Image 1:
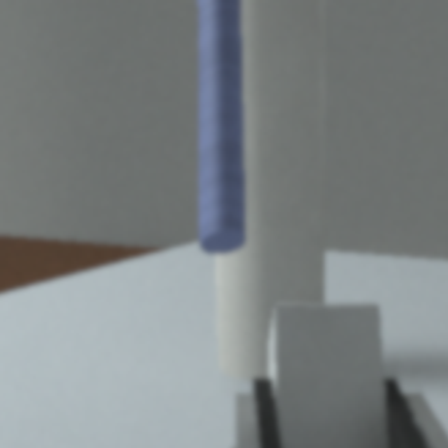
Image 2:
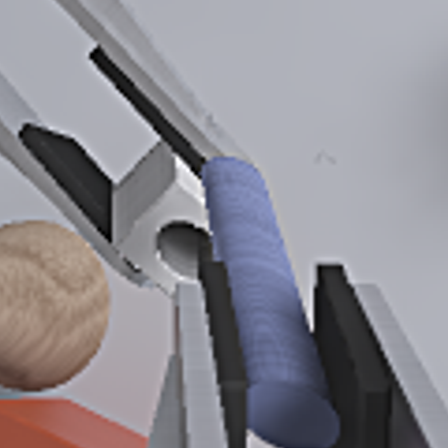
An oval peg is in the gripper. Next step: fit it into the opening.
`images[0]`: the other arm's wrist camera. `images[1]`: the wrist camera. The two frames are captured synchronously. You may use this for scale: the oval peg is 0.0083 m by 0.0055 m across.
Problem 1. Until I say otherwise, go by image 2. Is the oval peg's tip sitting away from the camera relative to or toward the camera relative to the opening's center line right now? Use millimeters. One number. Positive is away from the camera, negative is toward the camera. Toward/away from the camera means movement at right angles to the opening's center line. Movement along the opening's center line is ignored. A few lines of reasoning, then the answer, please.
Image 2: tip at (233, 180), opening at (189, 252)
Image 1: tip at (222, 242), opening at (321, 324)
Let g be the gap along the axis, d the offset away from image 2's camera, and s the offset to the right in image 2
s ≈ 7.1 mm
In image 2 it looks -7.7 mm out along the axis: 0.35 g + 0.94 d - 0.05 s = -7.7
In image 1 it looks 10.4 mm out along the axis: 0.94 g - 0.29 d - 0.17 s = 10.4
Solving: g = 8.9 mm, d = -11.1 mm
Answer: -11.1
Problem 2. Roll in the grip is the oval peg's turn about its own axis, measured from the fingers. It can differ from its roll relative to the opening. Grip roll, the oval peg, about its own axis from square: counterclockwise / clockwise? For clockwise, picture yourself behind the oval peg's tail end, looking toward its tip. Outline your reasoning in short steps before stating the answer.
Across its tip, its midline runs from (202, 166) to (263, 194)
Square in the fingers, that would run from (199, 180) to (267, 181)
So it's rolled about 24° clockwise
Answer: clockwise
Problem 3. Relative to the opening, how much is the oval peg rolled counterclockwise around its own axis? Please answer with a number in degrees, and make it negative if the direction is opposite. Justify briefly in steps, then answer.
Across its tip, its midline runs from (202, 166) to (263, 194)
Matched to the opening, that would run from (208, 158) to (258, 202)
So it's rolled about 17° counterclockwise
Answer: 17
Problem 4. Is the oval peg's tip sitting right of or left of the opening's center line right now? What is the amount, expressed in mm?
right, 7.1 mm
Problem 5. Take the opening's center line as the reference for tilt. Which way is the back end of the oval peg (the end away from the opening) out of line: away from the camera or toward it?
Toward it
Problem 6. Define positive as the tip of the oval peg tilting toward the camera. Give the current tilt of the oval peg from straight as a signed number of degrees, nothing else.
-2
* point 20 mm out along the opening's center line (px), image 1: (316, 180)
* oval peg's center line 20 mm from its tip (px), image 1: (221, 100)
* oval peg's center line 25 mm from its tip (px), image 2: (248, 245)
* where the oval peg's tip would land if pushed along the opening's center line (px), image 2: (227, 159)
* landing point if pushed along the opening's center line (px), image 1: (222, 310)
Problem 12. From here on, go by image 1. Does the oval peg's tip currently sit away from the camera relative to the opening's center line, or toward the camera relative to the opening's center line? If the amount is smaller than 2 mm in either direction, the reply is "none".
toward
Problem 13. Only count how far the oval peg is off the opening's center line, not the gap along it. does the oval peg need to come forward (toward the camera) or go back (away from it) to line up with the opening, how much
back, 5.4 mm
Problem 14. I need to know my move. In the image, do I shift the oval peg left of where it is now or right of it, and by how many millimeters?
Right of it, 12.1 mm
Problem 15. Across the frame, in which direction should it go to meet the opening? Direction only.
right
